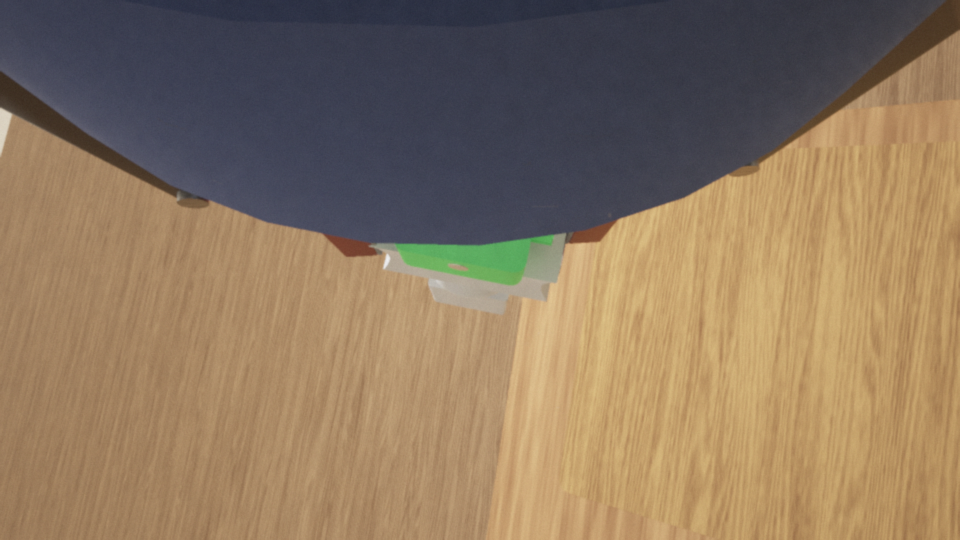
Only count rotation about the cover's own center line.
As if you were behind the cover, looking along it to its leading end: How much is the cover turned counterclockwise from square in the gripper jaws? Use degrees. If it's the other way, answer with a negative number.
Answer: -15.0

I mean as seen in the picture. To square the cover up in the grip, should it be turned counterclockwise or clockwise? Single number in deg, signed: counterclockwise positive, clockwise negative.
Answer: 15.0

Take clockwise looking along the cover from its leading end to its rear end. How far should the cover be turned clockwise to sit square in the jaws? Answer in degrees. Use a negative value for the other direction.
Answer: 15.0

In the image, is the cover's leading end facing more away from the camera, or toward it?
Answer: Away

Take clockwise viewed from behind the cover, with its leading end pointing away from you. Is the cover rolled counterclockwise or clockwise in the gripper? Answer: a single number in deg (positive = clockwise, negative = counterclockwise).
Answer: 15.0
